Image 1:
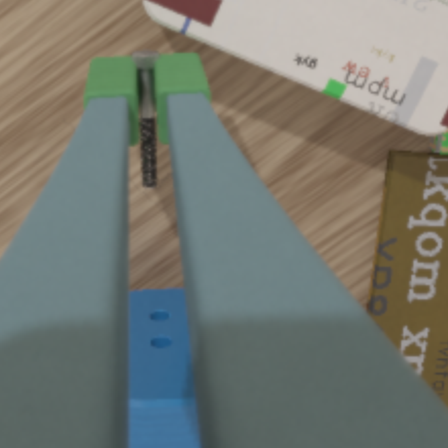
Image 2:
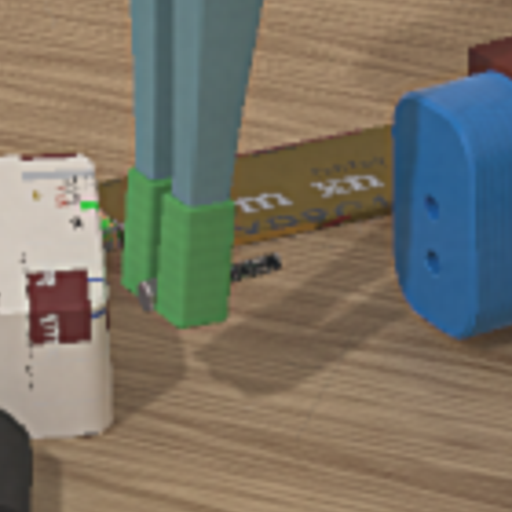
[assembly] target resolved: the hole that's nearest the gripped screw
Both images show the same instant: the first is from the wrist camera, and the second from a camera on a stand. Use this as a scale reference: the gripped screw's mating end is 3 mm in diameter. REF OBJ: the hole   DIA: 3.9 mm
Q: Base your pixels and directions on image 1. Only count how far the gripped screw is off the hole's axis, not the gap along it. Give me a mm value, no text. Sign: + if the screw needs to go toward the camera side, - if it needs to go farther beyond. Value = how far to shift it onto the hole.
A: 1
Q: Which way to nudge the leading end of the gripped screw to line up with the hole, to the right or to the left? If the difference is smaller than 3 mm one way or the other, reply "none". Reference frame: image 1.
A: none
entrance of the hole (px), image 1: (160,341)
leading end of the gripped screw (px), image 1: (149,185)
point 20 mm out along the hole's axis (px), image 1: (155,237)
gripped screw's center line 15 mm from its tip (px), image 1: (146,102)
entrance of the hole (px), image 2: (431,208)
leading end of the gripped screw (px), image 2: (277,261)
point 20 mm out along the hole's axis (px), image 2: (325,237)
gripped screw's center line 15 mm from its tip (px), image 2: (193,284)
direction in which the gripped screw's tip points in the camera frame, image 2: [0.88, -0.14, 0.45]
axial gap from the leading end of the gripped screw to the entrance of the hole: 29 mm
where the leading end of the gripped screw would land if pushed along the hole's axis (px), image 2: (434,217)
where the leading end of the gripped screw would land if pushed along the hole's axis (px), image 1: (157,337)
